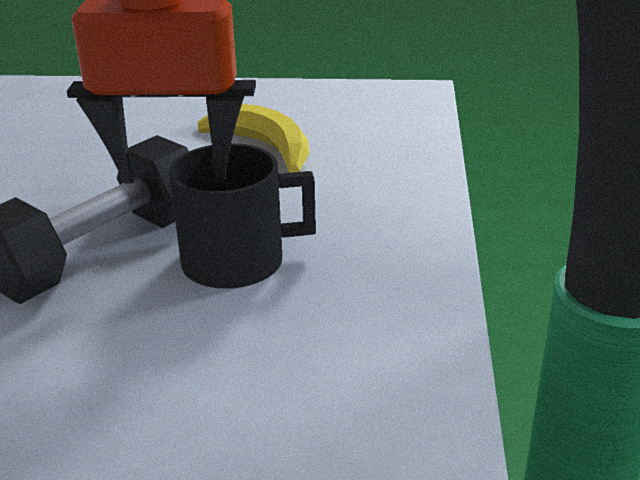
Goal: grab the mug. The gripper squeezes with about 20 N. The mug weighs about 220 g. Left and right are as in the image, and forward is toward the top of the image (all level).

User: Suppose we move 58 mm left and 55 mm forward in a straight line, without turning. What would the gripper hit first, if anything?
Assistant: The mug
